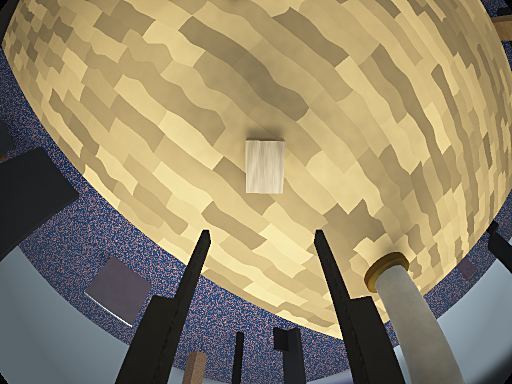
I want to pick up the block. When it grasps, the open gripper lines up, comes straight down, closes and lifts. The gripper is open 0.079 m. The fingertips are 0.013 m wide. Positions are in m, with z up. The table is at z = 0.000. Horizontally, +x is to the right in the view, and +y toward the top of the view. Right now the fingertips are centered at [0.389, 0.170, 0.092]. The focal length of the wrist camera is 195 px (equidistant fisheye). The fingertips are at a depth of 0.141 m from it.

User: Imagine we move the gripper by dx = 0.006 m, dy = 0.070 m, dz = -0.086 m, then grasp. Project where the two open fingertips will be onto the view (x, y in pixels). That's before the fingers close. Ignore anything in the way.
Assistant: [230, 129] and [306, 129]

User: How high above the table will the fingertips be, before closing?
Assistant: 0.006 m

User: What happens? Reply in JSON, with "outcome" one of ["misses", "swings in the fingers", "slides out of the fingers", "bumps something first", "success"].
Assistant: {"outcome": "misses"}

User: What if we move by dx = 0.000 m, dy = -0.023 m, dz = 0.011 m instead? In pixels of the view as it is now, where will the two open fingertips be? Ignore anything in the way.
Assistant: [211, 268] and [312, 268]

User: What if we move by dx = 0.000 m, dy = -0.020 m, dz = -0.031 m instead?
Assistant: [220, 233] and [304, 233]

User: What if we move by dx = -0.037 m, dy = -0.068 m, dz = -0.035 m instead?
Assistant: [193, 263] and [263, 267]

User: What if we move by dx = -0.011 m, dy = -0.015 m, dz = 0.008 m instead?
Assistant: [197, 257] and [300, 259]

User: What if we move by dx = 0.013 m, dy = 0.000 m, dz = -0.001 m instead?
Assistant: [227, 236] and [330, 234]

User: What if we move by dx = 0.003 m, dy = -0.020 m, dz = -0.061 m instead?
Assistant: [227, 217] and [301, 217]

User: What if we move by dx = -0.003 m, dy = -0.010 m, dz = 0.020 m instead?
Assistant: [202, 264] and [314, 264]
